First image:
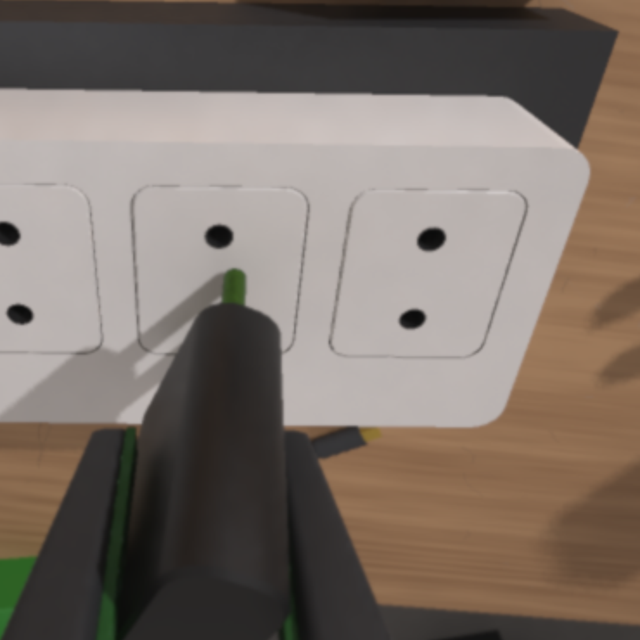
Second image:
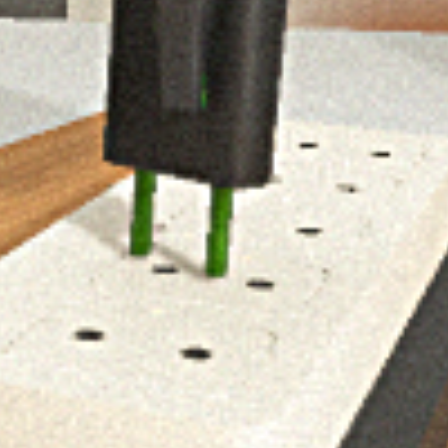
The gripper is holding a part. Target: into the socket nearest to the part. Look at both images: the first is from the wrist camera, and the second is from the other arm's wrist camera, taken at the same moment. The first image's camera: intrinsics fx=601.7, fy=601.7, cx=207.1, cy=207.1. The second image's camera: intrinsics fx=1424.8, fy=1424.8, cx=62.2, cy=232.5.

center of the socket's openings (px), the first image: [217, 278]
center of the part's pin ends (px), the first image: [215, 311]
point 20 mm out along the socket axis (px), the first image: [219, 351]
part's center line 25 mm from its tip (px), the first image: [204, 411]
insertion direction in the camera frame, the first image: [0.00, -0.50, 0.87]
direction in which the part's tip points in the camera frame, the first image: [0.08, -0.49, 0.87]
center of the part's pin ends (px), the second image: [176, 265]
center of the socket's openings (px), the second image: [211, 277]
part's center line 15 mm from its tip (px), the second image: [182, 189]
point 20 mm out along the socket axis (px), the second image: [217, 175]
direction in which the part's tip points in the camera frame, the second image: [-0.06, 0.97, 0.22]
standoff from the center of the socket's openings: 1.1 mm
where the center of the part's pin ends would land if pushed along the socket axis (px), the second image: [176, 271]
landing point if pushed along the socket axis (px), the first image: [215, 307]
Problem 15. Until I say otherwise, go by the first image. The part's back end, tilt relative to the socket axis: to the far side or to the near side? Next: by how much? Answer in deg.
0°
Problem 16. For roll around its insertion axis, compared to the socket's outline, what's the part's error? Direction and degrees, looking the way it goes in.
Clockwise 22°
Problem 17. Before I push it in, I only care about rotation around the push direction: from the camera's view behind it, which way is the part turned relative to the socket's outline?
Clockwise
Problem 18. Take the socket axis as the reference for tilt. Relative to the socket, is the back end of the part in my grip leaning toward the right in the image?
No
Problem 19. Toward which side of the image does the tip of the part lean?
Right
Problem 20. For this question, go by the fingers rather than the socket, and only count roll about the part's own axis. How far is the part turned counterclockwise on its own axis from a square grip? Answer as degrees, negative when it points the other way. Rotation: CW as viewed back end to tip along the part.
-22
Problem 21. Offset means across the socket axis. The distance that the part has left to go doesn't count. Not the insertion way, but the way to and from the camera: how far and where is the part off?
7.2 mm too far from the camera
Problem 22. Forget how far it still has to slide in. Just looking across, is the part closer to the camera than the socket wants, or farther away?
farther away
